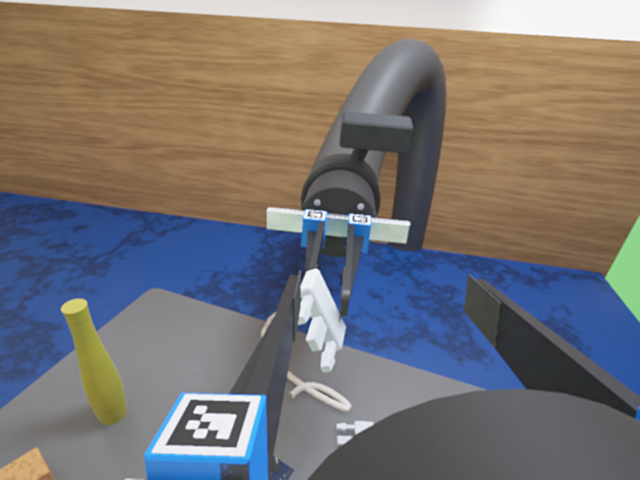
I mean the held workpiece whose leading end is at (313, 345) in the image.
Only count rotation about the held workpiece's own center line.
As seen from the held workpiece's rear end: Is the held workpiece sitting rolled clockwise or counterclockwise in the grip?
Clockwise

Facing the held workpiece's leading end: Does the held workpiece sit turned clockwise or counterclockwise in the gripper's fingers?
Counterclockwise

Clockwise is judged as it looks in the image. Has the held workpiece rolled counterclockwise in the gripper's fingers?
Yes

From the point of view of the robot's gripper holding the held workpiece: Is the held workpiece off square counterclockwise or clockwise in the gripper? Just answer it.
Clockwise
